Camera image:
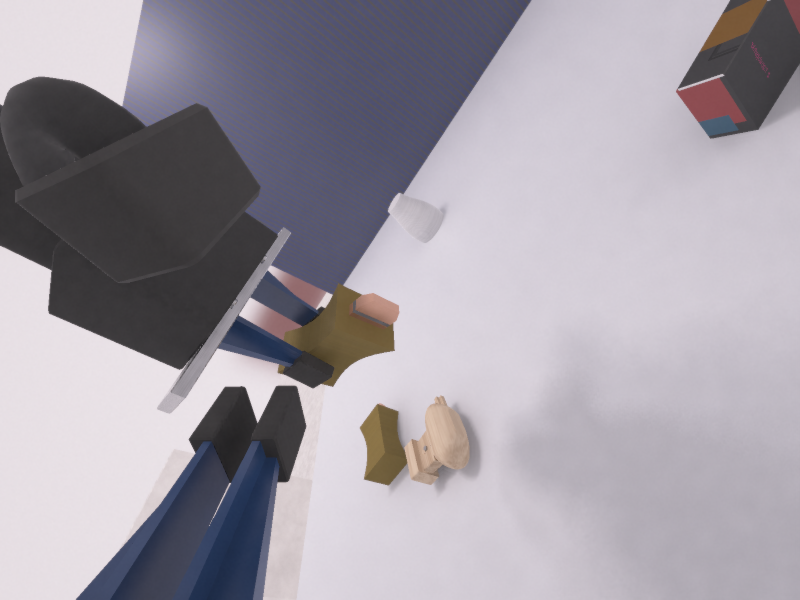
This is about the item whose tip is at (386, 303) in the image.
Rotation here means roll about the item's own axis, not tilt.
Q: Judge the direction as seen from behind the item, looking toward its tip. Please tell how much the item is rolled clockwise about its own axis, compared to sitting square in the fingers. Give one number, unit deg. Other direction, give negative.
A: 12
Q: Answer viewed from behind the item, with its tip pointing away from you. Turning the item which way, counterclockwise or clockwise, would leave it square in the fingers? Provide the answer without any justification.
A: counterclockwise
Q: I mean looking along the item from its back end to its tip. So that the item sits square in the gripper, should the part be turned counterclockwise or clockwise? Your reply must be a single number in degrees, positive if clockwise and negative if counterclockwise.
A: -12
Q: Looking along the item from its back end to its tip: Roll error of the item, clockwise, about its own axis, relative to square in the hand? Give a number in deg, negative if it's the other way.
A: 12
